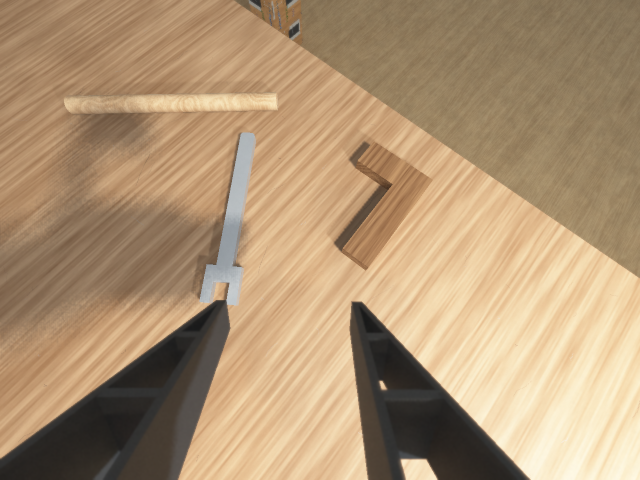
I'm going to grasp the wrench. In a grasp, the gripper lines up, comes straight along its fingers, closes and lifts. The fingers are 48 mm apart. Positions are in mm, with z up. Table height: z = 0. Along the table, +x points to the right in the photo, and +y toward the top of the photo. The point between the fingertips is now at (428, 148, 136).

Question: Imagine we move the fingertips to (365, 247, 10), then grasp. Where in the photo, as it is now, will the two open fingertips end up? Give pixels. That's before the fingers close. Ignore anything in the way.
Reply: (209, 206) and (261, 206)

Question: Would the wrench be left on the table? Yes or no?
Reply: No
